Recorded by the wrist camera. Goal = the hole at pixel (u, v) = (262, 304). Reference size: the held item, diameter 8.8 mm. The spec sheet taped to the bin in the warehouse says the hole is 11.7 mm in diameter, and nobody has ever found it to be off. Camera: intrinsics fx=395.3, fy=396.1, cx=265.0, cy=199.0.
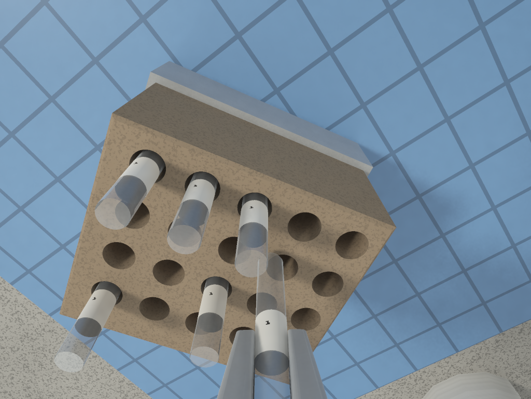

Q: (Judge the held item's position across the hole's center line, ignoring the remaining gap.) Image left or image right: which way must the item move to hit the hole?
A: Image left
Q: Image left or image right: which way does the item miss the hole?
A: Image right
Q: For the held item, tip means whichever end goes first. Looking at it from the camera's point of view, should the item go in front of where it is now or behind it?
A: behind
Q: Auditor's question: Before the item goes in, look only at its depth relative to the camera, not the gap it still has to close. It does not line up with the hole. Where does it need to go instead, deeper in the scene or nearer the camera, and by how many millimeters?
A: Deeper in the scene, 22.3 mm
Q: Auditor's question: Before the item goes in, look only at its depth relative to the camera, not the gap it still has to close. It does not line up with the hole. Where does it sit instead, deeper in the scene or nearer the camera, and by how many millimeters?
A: Nearer the camera, 22.3 mm
